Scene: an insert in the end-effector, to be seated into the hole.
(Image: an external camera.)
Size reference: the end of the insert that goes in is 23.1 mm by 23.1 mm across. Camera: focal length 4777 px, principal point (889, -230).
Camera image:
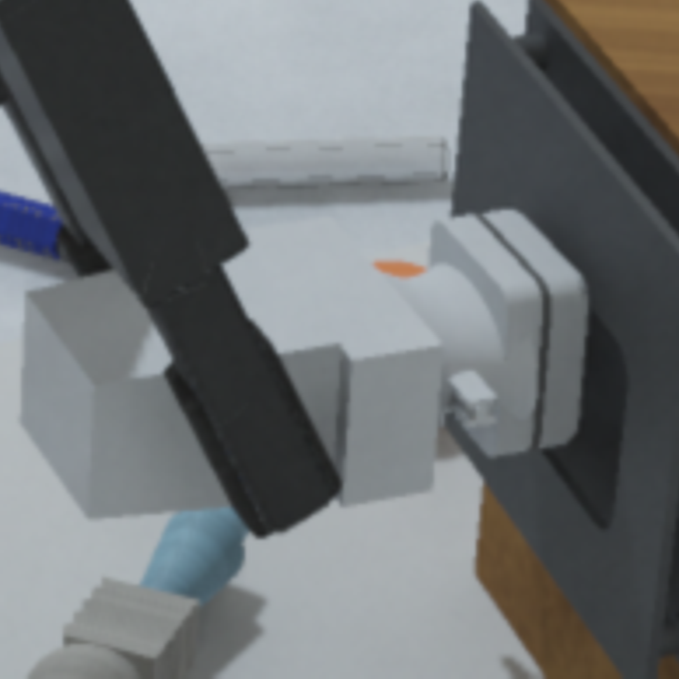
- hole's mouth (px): (578, 396)
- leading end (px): (544, 324)
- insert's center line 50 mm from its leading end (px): (161, 387)
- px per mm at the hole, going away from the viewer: 3.1
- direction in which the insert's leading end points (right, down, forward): [0.87, -0.09, 0.48]
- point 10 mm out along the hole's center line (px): (502, 408)
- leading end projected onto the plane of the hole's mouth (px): (556, 322)
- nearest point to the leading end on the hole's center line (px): (566, 398)
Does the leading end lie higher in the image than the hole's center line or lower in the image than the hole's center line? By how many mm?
higher, 9.4 mm
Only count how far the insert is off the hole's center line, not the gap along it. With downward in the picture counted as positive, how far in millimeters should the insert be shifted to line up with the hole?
+9.4 mm
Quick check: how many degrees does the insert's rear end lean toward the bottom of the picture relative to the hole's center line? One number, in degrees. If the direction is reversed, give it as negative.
1
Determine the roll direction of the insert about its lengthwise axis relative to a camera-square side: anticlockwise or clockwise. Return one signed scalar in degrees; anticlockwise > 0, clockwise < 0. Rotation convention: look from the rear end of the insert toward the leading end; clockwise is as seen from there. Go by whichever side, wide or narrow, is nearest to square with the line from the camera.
-31
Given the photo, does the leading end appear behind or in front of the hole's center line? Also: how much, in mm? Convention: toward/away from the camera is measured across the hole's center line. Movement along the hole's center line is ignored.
behind, 3.8 mm
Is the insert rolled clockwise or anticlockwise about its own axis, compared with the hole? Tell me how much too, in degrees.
anticlockwise, 3 degrees
